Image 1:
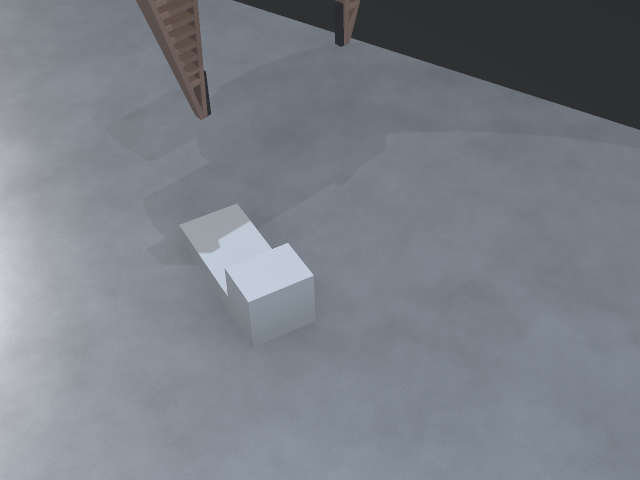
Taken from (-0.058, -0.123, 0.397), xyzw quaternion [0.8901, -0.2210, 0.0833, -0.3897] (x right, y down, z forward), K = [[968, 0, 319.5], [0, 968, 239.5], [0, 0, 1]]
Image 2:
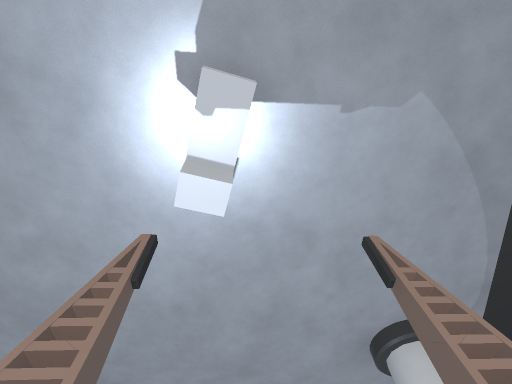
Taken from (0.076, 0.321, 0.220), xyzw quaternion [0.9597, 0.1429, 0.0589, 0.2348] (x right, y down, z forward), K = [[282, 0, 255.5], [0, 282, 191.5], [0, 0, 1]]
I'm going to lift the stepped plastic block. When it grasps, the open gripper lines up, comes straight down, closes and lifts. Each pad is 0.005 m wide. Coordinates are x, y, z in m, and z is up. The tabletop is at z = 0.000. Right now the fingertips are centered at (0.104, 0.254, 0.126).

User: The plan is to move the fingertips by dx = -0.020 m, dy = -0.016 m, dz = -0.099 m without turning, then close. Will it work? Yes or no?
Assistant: No

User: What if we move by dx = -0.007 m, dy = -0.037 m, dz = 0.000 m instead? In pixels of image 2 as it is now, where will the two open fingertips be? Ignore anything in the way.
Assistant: (130, 298) and (313, 297)

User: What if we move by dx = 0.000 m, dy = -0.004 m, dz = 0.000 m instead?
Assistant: (156, 245) and (357, 246)

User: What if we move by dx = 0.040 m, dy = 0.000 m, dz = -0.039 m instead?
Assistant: (250, 211) and (398, 213)

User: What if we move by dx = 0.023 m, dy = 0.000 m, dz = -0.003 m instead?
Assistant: (212, 246) and (404, 247)
